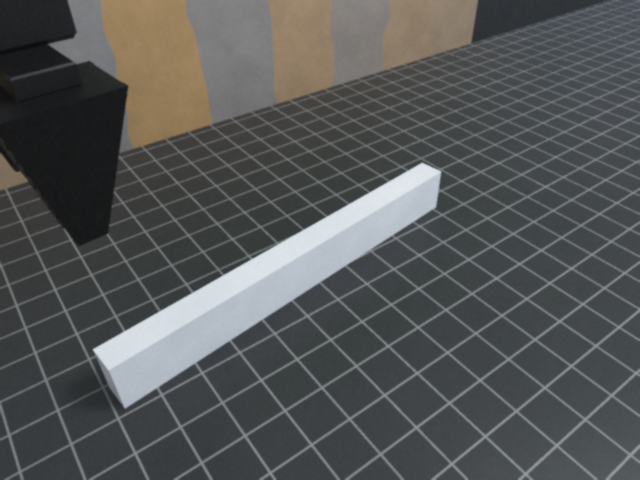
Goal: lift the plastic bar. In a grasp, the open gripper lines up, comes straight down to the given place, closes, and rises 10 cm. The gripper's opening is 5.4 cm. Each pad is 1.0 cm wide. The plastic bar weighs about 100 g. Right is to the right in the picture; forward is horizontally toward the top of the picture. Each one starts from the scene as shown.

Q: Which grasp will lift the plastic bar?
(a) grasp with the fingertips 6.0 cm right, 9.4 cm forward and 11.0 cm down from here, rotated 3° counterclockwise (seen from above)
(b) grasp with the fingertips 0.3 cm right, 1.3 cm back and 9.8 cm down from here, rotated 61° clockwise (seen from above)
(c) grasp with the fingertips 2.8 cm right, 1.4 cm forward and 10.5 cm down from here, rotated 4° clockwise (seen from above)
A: (c)

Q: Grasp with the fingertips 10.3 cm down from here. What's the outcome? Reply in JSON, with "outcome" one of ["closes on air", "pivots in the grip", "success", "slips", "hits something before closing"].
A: {"outcome": "success"}
